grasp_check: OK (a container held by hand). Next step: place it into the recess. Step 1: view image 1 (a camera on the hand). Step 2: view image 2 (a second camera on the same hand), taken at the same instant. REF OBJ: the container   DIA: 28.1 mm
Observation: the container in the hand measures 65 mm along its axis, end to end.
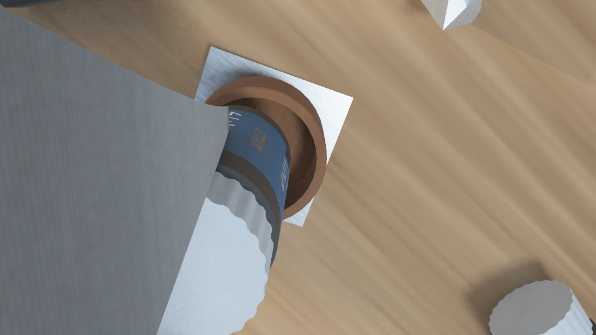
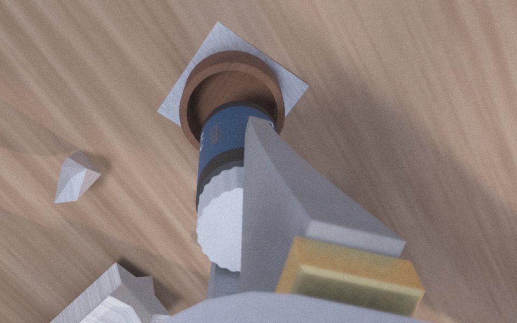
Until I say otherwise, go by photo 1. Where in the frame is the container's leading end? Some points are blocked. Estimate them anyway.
(237, 156)
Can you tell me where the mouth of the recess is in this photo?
(254, 158)
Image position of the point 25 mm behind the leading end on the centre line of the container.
(222, 187)
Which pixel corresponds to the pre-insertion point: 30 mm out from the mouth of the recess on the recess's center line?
(245, 196)
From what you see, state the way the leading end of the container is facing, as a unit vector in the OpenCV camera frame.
[0.03, -0.30, 0.95]
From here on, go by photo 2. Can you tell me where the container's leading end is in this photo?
(239, 134)
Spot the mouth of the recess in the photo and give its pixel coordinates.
(232, 114)
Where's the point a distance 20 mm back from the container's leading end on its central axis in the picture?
(241, 157)
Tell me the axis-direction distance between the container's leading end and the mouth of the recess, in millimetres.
9.2
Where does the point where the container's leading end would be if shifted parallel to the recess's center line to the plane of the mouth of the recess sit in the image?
(239, 125)
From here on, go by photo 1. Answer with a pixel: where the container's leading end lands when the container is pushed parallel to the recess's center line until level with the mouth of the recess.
(241, 146)
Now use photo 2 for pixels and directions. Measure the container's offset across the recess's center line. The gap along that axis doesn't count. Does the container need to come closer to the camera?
Yes.
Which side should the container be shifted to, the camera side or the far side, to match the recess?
The camera side, 4.3 mm.
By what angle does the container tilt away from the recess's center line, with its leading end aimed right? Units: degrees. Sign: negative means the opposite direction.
-2
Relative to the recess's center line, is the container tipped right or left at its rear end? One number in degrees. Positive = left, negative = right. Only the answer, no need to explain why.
-2
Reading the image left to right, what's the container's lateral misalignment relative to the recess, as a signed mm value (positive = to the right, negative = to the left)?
+2.6 mm
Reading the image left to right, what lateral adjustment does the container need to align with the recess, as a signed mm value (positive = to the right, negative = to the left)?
-2.6 mm
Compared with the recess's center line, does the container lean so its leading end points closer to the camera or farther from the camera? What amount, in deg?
1° closer
